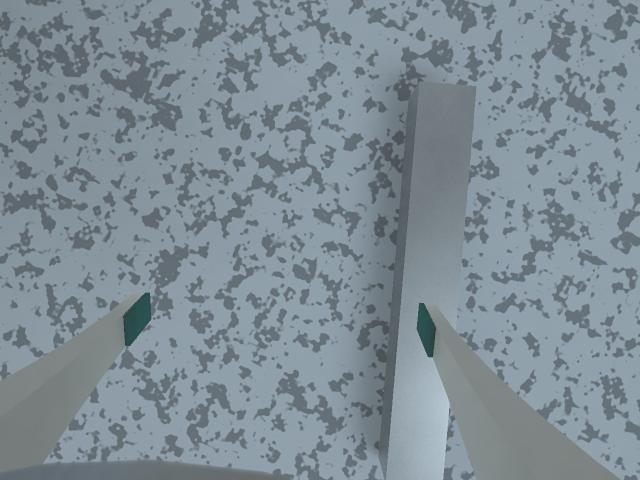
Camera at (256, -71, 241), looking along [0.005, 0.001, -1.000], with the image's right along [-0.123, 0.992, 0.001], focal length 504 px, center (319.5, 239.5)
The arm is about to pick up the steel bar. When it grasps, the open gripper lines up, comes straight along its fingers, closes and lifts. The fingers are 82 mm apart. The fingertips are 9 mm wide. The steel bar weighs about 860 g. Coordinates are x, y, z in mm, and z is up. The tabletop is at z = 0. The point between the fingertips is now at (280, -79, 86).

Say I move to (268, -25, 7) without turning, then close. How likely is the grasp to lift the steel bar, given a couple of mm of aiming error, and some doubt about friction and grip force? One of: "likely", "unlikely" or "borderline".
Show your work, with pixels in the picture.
Open fingertips: (325, 271) and (502, 277)
Their height above the table: 7 mm
Way in: clear.
The fingers overlap it by 22 mm from their tips.
Width at the pads: 24 mm
Once gripped, the pads press on it head-on.
Weight: about 860 g
Center of mass: (424, 282)
The pads can hold that.
Answer: likely

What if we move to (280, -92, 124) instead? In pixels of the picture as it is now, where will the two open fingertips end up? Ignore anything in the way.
(40, 321) and (395, 334)

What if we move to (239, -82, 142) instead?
(62, 137) and (482, 152)
